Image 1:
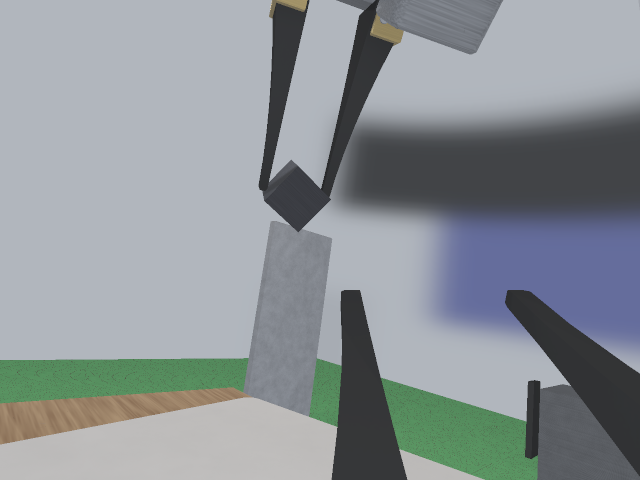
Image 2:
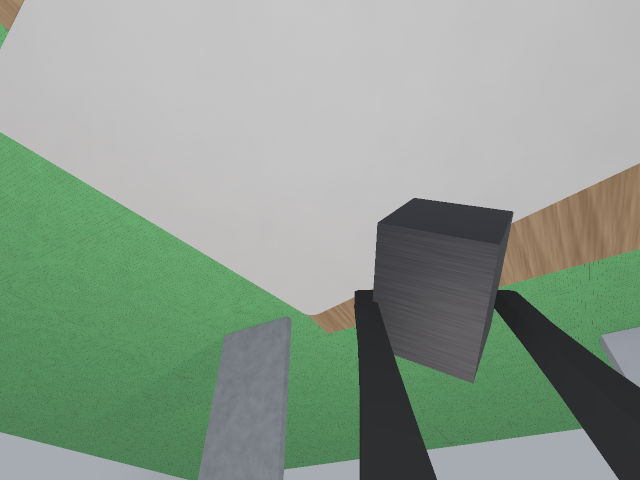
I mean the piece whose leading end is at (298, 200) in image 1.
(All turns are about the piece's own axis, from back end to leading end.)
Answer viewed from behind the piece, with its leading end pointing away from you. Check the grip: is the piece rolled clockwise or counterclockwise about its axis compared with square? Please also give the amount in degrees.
counterclockwise, 32°

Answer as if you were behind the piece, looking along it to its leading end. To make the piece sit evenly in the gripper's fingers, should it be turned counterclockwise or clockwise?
clockwise

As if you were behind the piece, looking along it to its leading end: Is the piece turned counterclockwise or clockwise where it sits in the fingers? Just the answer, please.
counterclockwise

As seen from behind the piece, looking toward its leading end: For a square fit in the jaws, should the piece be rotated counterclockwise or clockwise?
clockwise
